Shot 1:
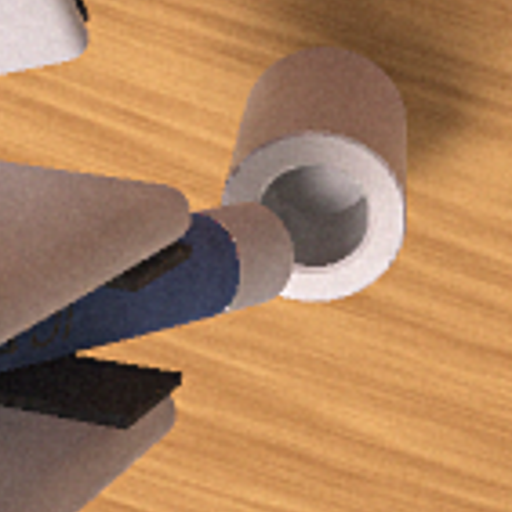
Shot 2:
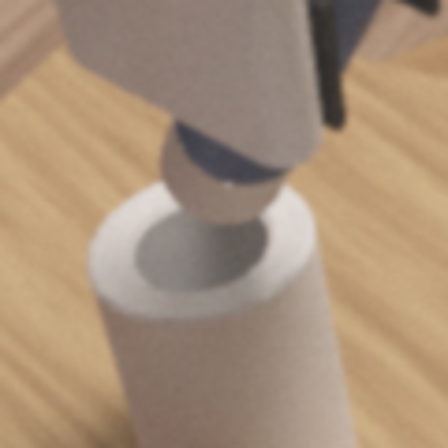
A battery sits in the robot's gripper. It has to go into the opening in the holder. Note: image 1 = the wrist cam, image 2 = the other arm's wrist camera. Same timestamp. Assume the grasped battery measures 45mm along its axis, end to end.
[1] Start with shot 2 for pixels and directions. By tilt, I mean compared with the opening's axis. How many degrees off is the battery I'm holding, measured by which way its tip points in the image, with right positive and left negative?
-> -14°
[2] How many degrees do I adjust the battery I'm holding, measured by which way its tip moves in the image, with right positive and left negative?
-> 14°
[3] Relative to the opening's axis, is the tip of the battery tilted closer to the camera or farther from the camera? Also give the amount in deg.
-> farther, 32°
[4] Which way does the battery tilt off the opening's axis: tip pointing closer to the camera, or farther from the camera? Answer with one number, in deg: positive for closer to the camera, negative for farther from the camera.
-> -32
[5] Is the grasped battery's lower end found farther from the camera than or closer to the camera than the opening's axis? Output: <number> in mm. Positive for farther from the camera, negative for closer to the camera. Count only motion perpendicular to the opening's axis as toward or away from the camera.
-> -4.5
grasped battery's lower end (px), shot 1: [253, 252]
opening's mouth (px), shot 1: [313, 219]
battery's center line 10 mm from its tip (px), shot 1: [190, 266]
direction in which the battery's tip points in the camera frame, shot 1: [0.62, 0.04, 0.79]
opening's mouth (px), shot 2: [200, 241]
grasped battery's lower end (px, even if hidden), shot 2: [222, 167]
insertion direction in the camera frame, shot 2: [0.06, 0.77, 0.63]
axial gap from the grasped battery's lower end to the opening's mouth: 11.1 mm
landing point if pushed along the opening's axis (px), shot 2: [244, 265]
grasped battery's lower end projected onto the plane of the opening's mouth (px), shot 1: [261, 210]
